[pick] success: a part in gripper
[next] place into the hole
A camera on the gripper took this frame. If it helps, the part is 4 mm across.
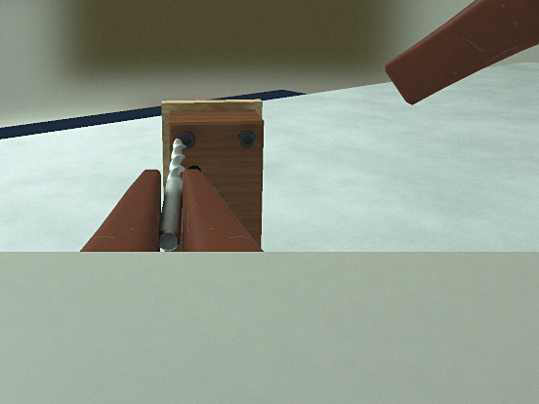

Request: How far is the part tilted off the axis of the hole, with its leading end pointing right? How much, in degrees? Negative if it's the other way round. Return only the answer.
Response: 3
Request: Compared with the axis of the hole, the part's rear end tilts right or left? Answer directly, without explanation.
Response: Left
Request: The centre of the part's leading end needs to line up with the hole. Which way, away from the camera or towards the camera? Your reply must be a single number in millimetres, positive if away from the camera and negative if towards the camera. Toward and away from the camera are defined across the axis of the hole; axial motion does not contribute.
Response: 14
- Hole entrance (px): [194, 171]
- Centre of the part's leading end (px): [179, 144]
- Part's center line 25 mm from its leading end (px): [176, 171]
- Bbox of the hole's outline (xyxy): [187, 165, 200, 178]
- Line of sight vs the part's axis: 15 degrees
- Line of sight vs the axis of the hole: 18 degrees
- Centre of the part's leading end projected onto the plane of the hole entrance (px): [179, 131]
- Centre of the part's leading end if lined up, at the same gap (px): [196, 188]
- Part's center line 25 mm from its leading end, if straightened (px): [181, 171]
